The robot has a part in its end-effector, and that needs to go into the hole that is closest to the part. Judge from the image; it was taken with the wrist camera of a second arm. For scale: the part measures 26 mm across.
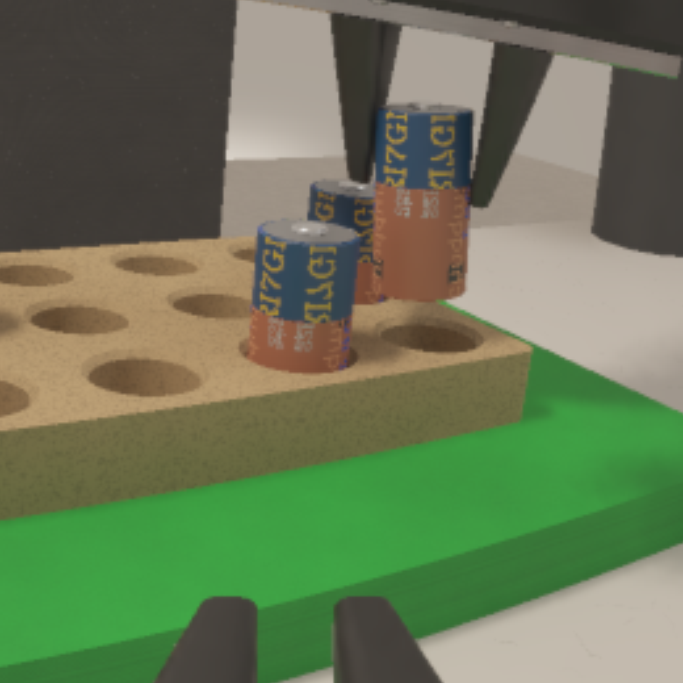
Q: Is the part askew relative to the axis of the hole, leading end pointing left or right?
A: right

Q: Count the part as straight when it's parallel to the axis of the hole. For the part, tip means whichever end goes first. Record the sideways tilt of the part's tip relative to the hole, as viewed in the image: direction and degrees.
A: Right, 4°

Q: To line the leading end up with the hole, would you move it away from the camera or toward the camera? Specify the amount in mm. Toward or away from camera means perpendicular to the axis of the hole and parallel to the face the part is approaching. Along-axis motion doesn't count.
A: Can't tell exactly from this view: probably between 4.0 mm toward and 6.0 mm away. A closer look or another angle would help.
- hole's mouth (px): [429, 333]
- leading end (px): [418, 289]
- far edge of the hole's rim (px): [430, 319]
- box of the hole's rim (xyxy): [381, 318, 477, 350]
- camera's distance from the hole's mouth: 31.1 cm
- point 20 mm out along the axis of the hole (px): [437, 265]
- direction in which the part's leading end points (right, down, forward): [-0.01, 0.98, 0.21]
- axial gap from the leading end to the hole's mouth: 13.1 mm
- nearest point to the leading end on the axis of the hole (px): [434, 289]
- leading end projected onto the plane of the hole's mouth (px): [413, 334]
